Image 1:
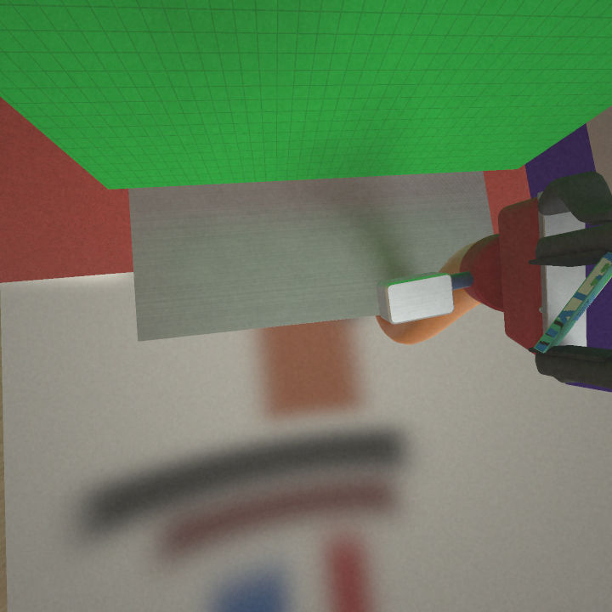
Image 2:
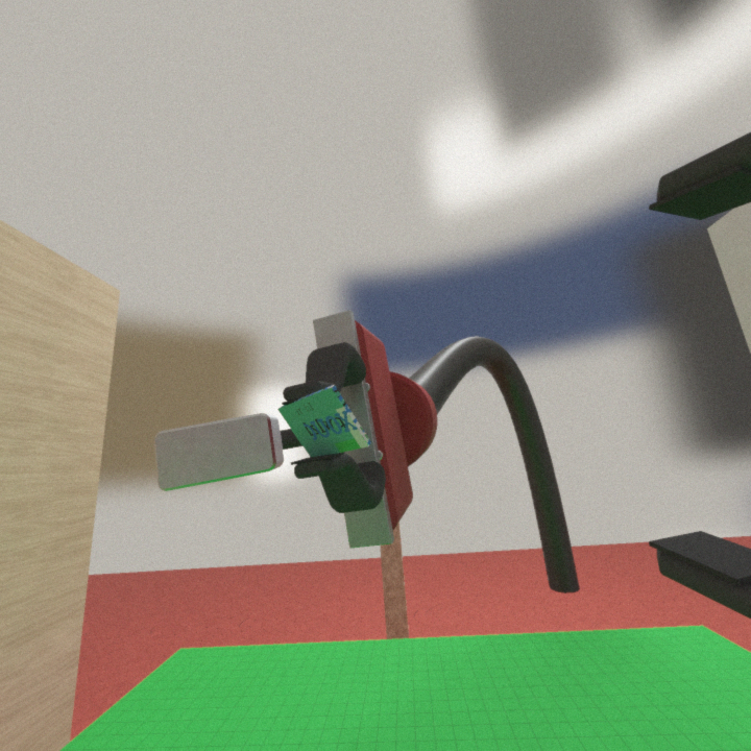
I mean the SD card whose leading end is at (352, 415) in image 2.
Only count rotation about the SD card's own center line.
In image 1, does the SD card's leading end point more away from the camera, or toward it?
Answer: away

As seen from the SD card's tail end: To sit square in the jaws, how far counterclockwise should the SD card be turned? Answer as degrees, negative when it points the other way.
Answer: 29

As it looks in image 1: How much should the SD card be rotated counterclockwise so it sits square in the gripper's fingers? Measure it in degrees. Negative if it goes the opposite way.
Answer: 29
